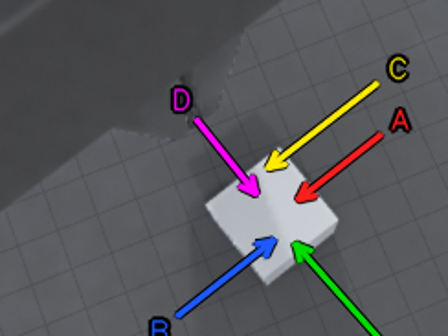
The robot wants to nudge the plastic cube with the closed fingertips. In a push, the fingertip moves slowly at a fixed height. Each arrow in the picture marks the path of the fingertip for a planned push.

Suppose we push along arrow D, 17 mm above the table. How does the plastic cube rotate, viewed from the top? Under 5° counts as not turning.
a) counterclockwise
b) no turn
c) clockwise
b
